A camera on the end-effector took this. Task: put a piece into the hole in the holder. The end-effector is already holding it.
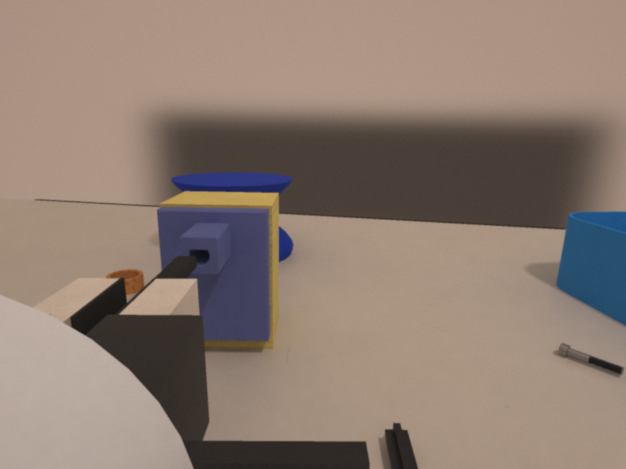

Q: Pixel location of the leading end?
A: (186,261)
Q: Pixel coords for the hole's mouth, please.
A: (198,255)
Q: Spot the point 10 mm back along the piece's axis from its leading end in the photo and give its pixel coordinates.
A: (179,269)
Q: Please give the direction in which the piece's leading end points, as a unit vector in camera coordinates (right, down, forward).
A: [0.00, -0.25, 0.97]
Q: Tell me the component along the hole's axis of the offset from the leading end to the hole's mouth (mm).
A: 10
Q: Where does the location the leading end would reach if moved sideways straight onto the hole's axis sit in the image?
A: (193,262)
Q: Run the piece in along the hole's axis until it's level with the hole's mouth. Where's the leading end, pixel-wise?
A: (192,255)
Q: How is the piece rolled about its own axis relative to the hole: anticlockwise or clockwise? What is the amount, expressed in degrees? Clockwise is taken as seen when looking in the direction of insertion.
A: 0.6° anticlockwise
